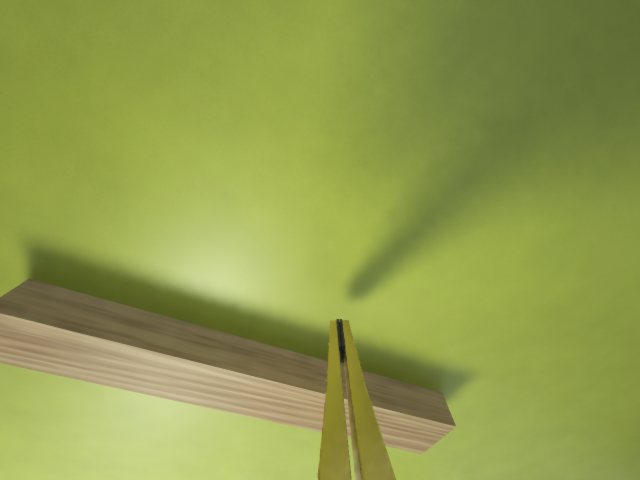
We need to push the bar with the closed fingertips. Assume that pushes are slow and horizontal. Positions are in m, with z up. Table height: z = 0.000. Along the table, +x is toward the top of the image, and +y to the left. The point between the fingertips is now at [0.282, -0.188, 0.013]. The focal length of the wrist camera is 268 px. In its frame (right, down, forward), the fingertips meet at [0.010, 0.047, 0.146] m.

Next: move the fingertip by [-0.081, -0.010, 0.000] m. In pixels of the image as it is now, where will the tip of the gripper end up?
[349, 410]

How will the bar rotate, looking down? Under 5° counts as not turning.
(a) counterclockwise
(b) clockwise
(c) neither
b
